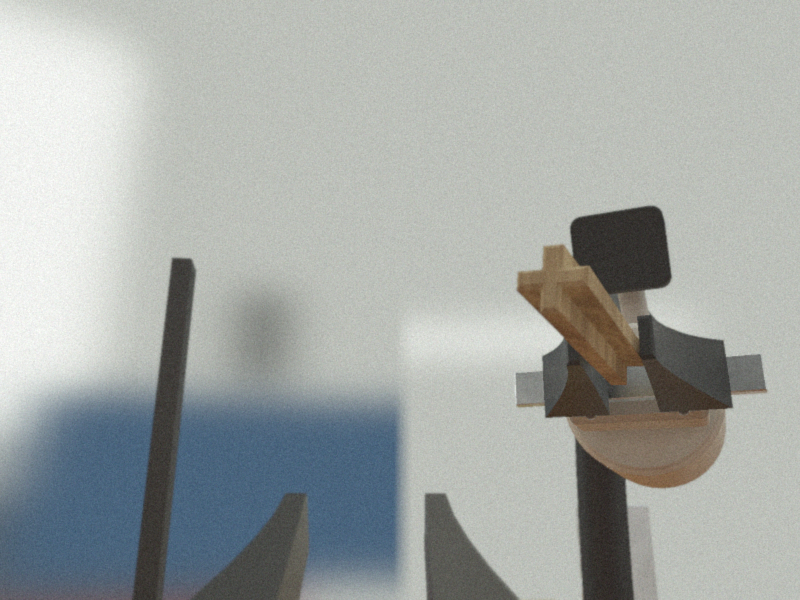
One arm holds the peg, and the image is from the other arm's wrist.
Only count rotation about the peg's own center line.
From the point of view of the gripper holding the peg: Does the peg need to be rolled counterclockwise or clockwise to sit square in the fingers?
Clockwise

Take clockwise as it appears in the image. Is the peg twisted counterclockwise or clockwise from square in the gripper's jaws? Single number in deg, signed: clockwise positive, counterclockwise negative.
5.0
